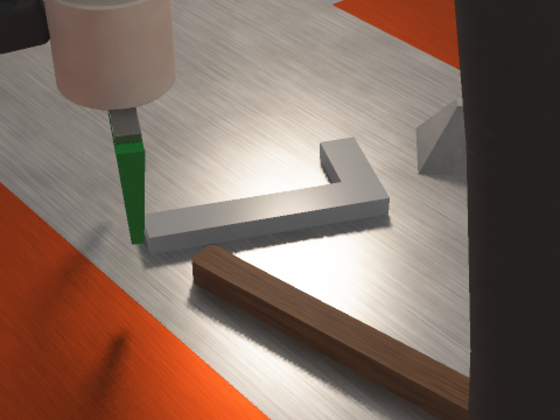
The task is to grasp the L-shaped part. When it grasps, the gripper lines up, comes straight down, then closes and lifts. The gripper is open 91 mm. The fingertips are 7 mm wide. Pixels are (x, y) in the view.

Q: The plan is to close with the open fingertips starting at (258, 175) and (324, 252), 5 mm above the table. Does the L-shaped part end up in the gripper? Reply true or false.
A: true
